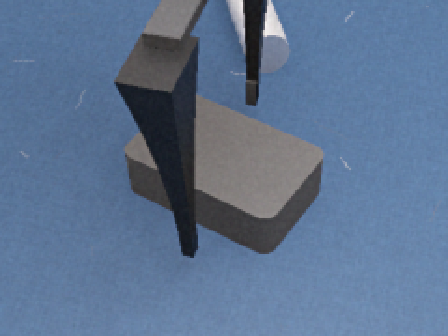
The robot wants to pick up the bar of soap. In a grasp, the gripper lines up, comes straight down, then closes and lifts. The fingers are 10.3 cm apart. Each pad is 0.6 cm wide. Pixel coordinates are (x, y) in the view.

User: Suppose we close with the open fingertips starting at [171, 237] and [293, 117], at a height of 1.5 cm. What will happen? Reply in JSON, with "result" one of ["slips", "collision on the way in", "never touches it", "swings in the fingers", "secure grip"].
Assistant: {"result": "secure grip"}
